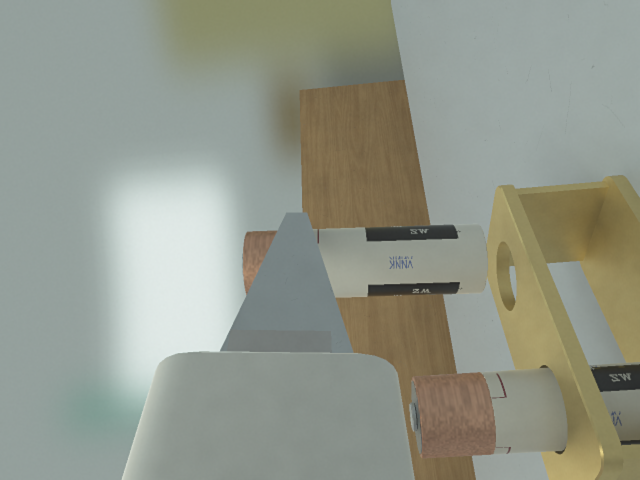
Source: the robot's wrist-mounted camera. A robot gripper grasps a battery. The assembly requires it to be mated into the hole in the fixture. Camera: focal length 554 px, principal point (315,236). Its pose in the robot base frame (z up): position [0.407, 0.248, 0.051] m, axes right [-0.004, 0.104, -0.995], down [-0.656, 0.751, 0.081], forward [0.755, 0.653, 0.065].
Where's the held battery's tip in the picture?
(479,258)
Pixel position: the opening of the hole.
(505,275)
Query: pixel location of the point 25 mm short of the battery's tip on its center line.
(395,261)
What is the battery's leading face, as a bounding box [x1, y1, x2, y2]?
[470, 223, 488, 293]
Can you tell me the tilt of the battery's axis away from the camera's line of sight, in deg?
76
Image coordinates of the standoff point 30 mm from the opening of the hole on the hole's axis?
(412,282)
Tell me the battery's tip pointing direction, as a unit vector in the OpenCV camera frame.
[1.00, -0.03, -0.03]
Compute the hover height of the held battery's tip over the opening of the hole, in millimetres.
11
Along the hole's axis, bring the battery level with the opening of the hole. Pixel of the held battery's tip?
(516,255)
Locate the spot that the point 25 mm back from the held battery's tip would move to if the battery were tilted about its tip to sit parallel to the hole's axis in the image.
(395,264)
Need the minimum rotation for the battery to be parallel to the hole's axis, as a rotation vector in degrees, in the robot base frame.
[-3, 0, 0]
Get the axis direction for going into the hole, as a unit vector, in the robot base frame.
[0.00, 0.00, -1.00]
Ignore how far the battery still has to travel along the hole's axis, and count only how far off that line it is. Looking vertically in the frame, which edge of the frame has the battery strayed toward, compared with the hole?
The top edge
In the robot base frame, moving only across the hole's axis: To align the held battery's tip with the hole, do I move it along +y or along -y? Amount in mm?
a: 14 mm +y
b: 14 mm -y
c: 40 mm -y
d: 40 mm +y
a
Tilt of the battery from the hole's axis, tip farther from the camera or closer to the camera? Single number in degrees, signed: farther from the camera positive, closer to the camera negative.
+2
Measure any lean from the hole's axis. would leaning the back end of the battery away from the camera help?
yes
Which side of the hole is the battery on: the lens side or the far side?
the lens side
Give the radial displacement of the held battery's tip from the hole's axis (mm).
15
